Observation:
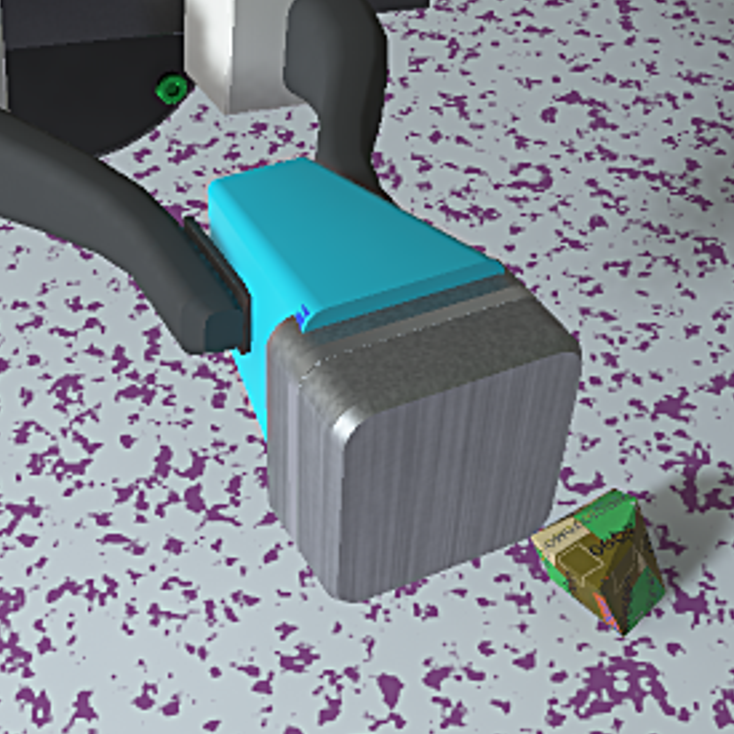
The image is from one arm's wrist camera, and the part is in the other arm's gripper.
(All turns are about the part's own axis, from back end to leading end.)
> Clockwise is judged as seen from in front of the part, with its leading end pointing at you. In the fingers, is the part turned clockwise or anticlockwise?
Anticlockwise
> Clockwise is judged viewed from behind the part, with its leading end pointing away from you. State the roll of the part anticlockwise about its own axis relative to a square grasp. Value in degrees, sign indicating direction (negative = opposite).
-6
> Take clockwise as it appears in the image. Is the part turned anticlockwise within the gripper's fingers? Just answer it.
Yes
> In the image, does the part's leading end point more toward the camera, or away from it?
Toward
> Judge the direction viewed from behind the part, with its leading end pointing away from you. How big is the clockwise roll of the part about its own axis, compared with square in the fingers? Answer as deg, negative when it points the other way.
6
